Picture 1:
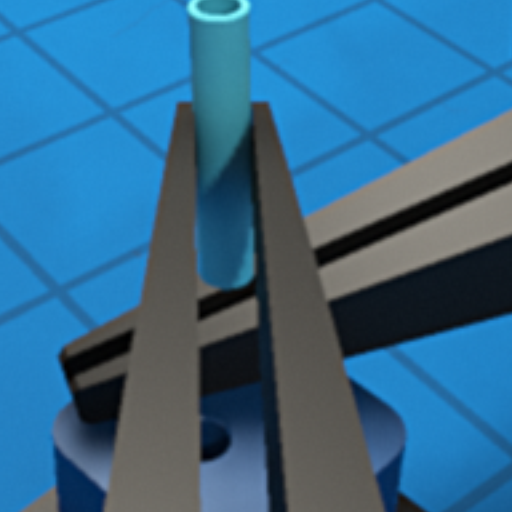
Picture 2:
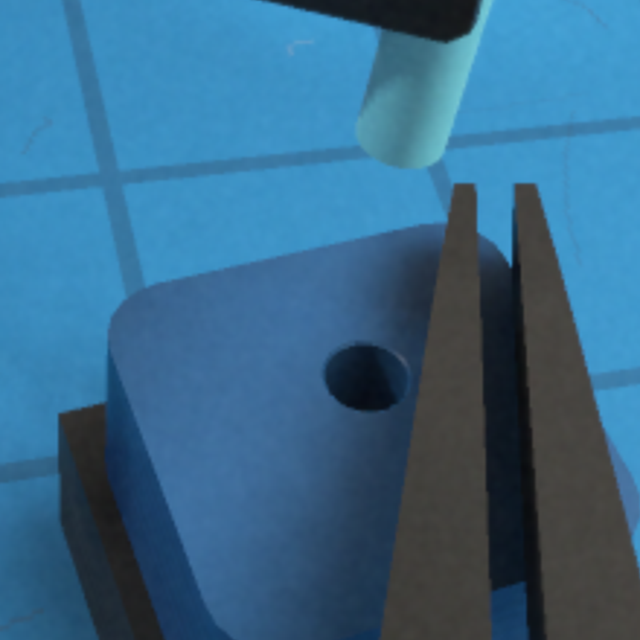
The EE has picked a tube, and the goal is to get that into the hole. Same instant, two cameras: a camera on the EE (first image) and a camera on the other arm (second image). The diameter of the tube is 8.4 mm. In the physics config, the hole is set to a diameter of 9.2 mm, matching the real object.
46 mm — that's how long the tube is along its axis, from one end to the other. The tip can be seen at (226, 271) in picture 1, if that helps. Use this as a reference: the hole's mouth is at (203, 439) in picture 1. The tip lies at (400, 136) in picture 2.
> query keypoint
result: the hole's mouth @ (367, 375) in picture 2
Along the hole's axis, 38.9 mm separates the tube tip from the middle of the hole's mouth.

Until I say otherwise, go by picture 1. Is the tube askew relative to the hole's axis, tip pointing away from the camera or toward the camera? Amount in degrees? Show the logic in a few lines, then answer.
If it were straight, the tube would be seen about 47° from end-on
It's seen about 51° from end-on
Its top leans 51 - 47 = 4° away from the camera, so its tip points toward the camera
Answer: 4 deg toward
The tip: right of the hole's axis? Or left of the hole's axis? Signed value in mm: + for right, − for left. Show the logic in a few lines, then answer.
Tip at (226, 271), hole at (203, 439)
Gap along the axis ≈ 38.9 mm
Pushed straight in, it lands at (220, 439)
Its miss has a component of 17.6 px right
Scale that way ≈ 5.89 px/mm
Offset = 17.6 / 5.89 = 3.0 mm
Answer: +3.0
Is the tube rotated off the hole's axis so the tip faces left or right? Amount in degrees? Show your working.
Tip at (226, 271)
30 mm back along its center line: (221, 106)
If it were straight, that would be at (231, 115)
The difference has a component of 9.8 px left
At about 7.05 px/mm, that's 9.8 / 7.05 = 1.4 mm
Its top leans asin(1.4 / 30) = 3° that way, so its tip points right
Answer: 3 deg right
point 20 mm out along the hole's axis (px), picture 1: (204, 356)
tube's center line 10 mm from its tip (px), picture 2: (424, 55)
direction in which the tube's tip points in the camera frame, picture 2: [-0.23, 0.71, 0.67]
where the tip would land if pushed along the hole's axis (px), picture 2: (355, 395)
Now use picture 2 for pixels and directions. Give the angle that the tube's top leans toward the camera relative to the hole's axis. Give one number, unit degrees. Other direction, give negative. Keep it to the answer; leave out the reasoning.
-1
